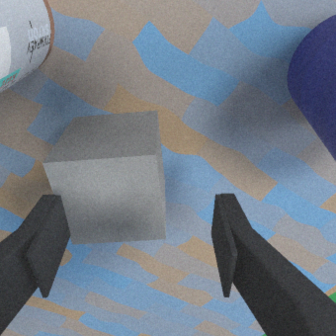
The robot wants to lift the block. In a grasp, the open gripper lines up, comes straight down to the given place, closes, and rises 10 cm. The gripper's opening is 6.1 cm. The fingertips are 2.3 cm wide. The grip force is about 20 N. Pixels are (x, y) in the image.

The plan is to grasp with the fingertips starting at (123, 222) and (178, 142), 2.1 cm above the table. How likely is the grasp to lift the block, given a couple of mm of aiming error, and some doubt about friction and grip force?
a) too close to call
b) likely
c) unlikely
a
